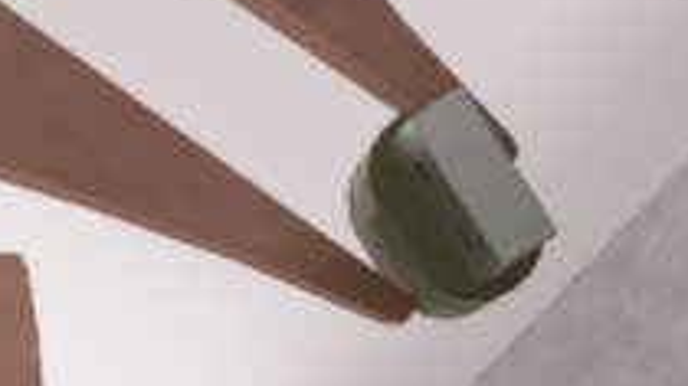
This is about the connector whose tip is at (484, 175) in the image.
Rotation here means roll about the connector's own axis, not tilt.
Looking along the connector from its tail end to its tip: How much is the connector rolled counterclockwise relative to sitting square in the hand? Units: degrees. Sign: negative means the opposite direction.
23
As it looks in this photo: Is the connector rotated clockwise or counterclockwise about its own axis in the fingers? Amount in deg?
clockwise, 23°
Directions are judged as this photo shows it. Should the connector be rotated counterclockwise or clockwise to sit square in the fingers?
counterclockwise
